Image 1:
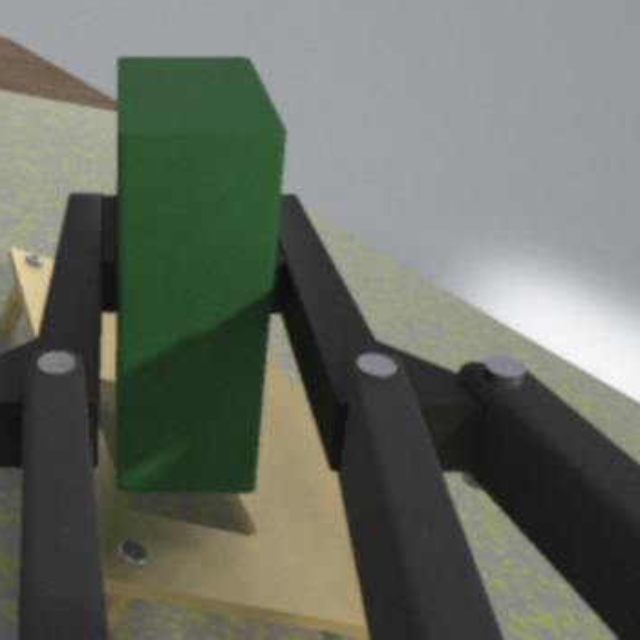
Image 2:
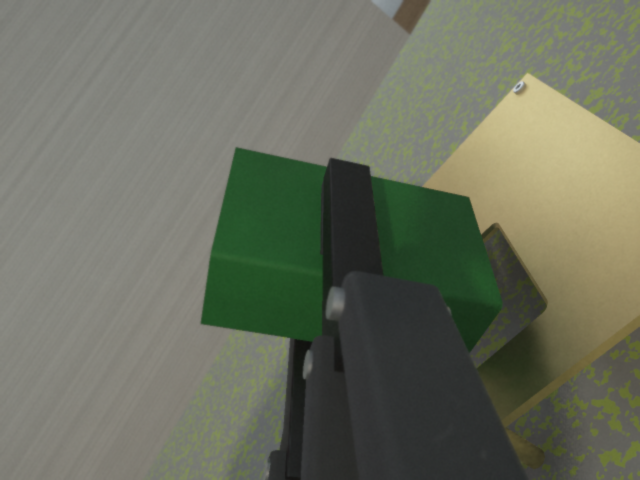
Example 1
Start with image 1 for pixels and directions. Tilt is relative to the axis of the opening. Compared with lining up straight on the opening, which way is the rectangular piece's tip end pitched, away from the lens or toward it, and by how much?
Away from the lens, 15°
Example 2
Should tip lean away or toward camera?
toward
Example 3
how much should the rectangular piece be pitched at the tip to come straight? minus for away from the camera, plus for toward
+15°
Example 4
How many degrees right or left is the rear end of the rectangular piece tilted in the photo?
19° left.
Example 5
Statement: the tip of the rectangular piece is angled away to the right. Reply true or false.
true
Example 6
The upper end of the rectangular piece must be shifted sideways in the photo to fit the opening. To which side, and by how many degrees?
Right, 19°
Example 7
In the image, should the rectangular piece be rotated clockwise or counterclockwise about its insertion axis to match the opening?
counterclockwise
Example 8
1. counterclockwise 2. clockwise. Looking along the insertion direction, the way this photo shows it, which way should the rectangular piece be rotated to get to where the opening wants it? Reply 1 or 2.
1
